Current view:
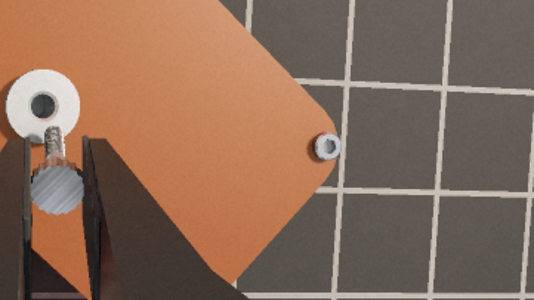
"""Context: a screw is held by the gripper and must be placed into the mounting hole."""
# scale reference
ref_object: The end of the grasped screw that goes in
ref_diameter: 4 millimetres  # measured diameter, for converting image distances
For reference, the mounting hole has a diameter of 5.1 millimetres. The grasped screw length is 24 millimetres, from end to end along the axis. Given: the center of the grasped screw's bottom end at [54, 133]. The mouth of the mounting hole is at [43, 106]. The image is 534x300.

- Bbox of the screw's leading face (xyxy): [44, 124, 64, 142]
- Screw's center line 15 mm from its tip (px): [56, 166]
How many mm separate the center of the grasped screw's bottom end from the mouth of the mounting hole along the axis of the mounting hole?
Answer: Hard to tell from nearly end-on: probably 0 to 12 mm. A side view would help.
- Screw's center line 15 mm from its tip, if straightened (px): [67, 139]
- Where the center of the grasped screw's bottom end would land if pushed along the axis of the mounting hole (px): [51, 132]
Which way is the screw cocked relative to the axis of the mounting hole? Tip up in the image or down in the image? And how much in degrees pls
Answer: 20° up
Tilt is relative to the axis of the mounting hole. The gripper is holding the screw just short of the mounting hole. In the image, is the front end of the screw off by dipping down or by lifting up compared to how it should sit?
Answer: up
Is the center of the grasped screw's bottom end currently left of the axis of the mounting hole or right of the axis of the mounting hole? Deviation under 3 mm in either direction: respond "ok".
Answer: ok
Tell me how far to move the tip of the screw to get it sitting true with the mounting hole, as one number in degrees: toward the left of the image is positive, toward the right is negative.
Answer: 7°
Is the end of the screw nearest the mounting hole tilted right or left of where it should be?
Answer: right
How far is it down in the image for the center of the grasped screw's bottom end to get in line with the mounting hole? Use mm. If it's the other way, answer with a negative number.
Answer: -5
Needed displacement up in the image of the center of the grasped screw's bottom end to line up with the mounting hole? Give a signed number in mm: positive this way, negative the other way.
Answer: 5
